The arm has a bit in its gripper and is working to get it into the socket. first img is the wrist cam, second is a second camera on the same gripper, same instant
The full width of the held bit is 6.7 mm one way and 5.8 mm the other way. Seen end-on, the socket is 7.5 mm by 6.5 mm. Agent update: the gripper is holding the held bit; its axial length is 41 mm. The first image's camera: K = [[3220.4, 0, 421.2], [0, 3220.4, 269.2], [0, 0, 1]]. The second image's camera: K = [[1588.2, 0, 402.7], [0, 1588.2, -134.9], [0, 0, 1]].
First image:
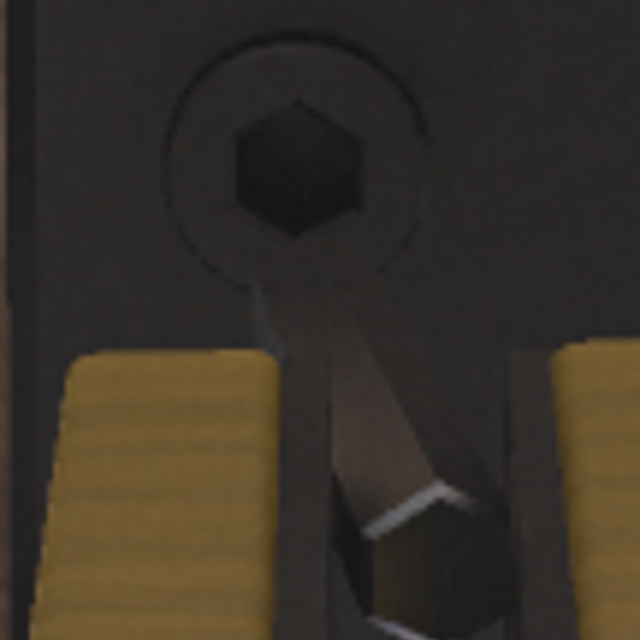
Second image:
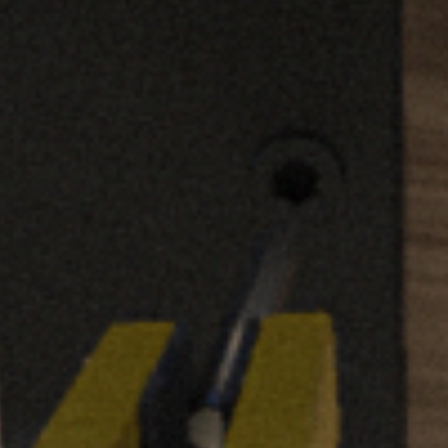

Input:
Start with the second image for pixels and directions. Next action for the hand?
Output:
Tilt the bit's rear end 7° to the right and 6° toward the viewer, pivoting on its tip. Twist it 3° clockwise, as seen from its rear end. Move the bit 1.1 mm to the right. Then slide it straight in.
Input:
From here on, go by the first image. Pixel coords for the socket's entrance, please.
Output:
[296, 175]
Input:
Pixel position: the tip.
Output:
[310, 295]
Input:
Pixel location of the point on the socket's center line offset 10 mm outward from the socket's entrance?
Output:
[292, 230]
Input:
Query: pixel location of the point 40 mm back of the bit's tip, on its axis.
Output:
[436, 560]
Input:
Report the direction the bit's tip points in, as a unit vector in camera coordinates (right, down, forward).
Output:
[-0.15, -0.23, 0.96]
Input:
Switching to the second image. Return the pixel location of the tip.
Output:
[279, 244]
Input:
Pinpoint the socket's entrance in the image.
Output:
[296, 184]
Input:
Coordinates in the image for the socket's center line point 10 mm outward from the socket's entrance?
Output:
[292, 212]
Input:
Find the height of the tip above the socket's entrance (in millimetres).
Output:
20.5 mm
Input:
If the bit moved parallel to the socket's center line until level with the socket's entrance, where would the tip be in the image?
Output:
[288, 184]
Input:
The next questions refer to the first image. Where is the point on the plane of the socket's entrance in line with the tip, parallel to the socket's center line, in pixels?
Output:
[316, 176]
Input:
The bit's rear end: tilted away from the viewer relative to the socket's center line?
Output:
No
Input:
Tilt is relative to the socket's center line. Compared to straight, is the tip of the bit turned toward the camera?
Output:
No
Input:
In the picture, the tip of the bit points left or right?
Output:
left
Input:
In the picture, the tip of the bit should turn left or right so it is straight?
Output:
right
